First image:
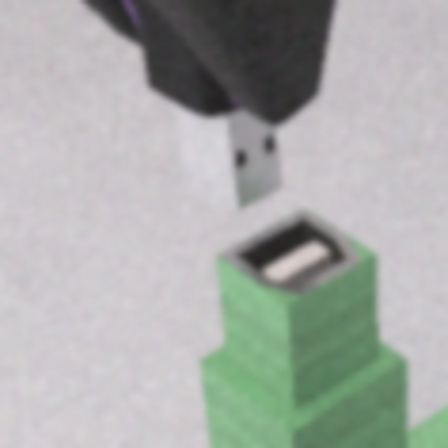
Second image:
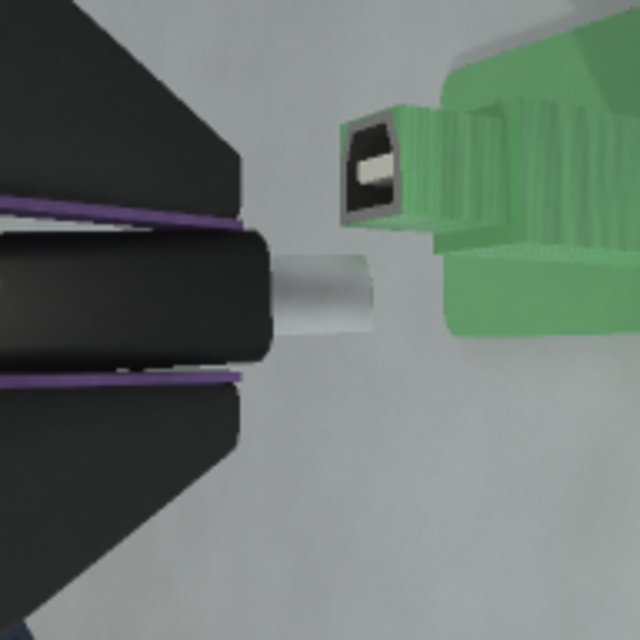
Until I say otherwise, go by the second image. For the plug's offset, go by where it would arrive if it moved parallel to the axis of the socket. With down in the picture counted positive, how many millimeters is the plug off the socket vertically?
12 mm

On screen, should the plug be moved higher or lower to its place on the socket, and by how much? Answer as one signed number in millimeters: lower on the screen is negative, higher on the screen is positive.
+12 mm

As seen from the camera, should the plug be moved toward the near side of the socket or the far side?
near

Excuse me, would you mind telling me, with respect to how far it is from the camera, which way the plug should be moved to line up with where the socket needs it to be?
Nearer the camera

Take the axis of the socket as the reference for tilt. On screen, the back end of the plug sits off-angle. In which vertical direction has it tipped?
Down

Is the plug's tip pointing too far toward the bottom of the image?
No

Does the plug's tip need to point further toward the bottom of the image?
Yes
